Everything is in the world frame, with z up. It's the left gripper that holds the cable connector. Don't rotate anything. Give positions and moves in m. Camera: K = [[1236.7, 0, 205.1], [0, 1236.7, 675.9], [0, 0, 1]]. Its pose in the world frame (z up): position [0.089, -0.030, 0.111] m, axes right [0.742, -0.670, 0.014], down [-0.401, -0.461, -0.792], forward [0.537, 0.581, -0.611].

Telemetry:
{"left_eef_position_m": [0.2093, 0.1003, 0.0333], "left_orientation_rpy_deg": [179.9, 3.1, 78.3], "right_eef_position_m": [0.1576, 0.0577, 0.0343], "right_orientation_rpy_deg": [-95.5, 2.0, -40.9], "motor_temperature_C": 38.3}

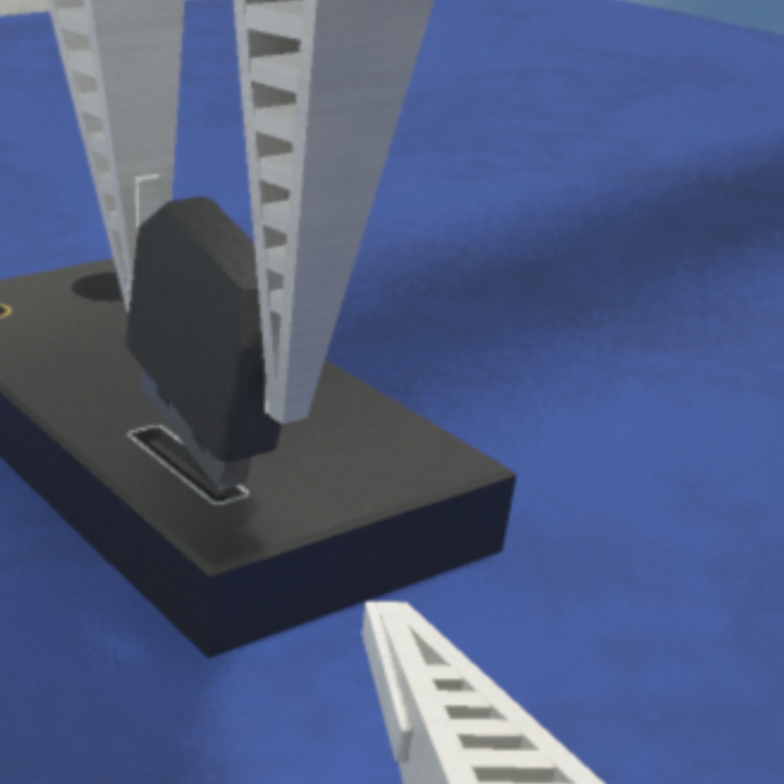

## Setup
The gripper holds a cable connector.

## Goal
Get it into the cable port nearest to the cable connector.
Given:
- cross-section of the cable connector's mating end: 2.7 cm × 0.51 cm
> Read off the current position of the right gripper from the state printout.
[0.1576, 0.0577, 0.0343]
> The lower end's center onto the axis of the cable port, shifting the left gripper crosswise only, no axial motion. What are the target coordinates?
[0.2083, 0.1005, 0.0333]
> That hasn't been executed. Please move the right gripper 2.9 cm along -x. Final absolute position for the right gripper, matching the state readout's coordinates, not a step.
[0.1286, 0.0577, 0.0343]
